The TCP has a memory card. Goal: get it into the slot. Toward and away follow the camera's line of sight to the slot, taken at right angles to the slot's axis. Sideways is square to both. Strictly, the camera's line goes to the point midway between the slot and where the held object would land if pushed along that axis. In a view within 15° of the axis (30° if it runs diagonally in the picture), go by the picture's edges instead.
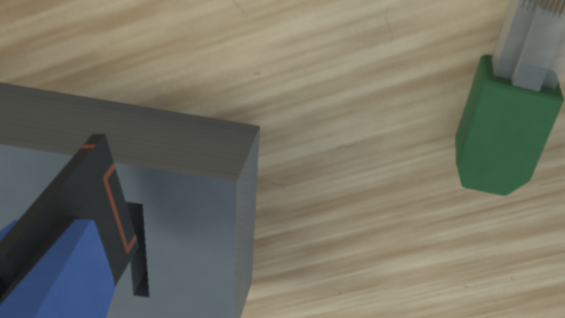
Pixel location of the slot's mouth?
(137,252)

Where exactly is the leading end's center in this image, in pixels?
(117,192)

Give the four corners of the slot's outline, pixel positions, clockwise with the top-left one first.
(124,201), (142,203), (149,297), (133,295)

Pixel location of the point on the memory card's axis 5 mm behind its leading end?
(106,208)

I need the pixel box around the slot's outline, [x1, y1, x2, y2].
[124, 201, 149, 297]

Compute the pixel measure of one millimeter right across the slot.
5.4

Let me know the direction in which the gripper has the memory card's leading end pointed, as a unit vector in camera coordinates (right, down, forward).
[0.00, -0.55, 0.84]

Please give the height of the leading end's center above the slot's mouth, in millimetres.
3.1 mm

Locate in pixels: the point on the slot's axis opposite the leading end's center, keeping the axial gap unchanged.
(131,263)

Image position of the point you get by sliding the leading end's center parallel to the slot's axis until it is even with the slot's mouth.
(124,181)

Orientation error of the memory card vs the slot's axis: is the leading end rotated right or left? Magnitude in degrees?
Right, 1°

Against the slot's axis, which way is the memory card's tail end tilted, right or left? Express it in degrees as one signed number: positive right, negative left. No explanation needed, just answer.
-1

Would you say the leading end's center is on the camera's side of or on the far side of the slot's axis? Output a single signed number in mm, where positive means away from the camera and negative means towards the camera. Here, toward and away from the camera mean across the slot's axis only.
-15.0

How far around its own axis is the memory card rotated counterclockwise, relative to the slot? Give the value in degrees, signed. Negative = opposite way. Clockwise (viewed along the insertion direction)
+11

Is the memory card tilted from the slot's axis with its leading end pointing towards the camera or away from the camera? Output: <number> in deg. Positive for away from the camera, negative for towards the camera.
+3

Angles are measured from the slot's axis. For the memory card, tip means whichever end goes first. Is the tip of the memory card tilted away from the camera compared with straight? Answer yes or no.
yes

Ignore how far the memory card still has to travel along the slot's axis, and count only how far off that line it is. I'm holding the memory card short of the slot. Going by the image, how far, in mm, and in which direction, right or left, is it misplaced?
8.4 mm, left
